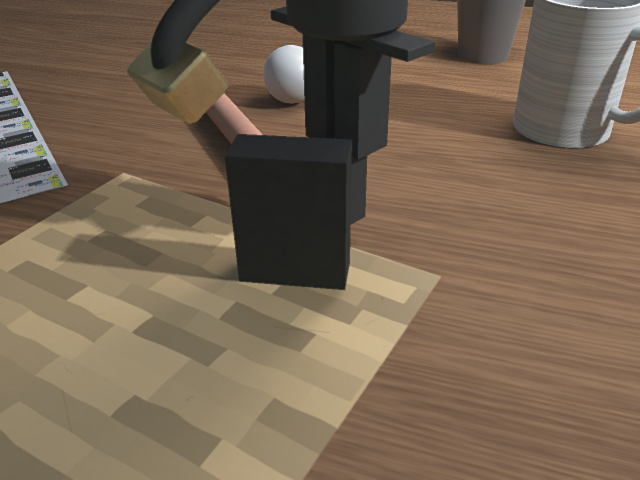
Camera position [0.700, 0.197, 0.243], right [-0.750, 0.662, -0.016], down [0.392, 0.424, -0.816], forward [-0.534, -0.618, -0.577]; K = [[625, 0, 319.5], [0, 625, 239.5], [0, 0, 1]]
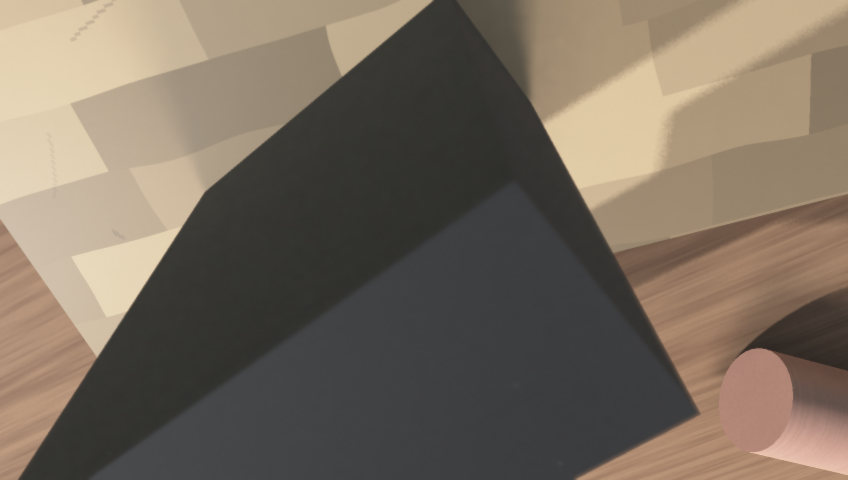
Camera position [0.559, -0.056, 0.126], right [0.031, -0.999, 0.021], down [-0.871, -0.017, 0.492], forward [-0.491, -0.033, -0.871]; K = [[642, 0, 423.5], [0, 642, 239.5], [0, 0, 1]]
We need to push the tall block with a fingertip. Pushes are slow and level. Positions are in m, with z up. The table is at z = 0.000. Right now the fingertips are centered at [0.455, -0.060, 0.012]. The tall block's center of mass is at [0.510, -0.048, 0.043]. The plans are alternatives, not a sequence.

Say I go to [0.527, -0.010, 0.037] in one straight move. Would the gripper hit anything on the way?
Yes.

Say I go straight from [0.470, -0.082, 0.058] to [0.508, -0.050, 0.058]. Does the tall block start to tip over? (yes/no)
yes

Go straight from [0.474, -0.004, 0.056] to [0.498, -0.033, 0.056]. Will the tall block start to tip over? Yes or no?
No

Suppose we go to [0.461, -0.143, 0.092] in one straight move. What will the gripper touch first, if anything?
Nothing

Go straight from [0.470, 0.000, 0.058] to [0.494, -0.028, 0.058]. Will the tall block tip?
No

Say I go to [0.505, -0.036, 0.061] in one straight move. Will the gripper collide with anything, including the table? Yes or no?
Yes

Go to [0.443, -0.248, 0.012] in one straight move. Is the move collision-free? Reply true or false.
false
